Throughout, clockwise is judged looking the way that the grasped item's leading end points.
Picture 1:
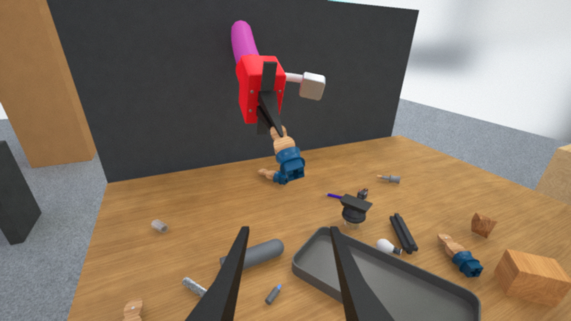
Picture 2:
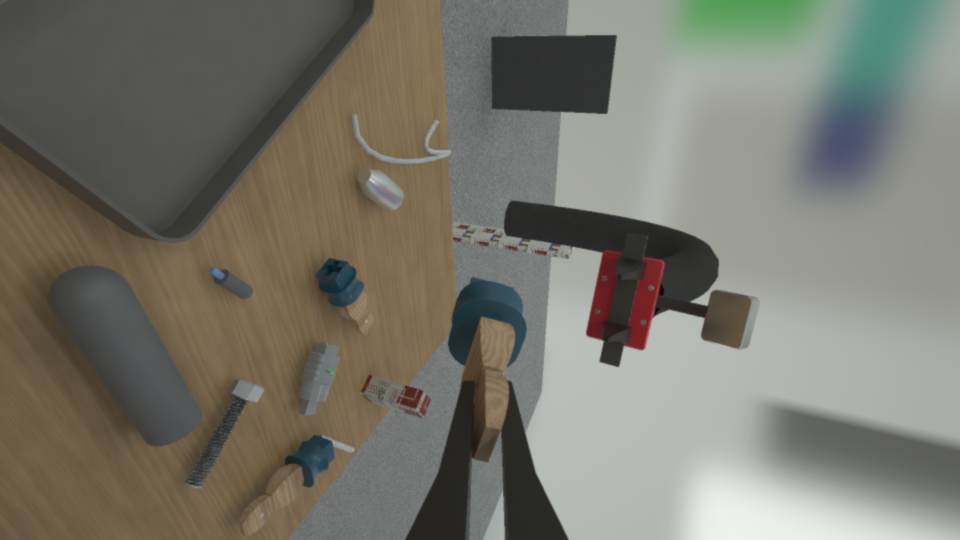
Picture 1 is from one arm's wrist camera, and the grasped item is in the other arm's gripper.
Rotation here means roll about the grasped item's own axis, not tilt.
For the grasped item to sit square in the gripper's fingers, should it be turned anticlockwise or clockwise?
Anticlockwise
